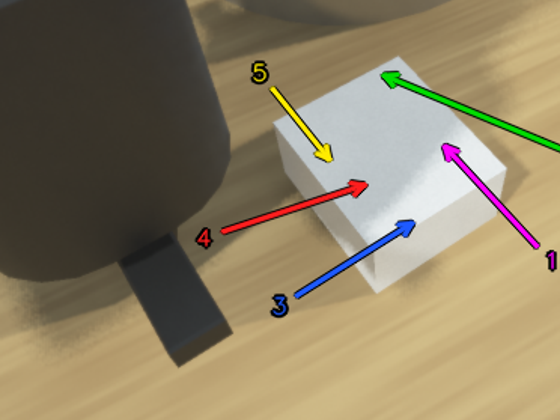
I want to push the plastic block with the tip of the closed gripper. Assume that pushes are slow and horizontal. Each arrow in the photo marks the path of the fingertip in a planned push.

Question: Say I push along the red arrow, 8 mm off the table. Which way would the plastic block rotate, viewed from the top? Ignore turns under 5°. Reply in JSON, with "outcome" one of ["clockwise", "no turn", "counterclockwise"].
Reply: {"outcome": "no turn"}
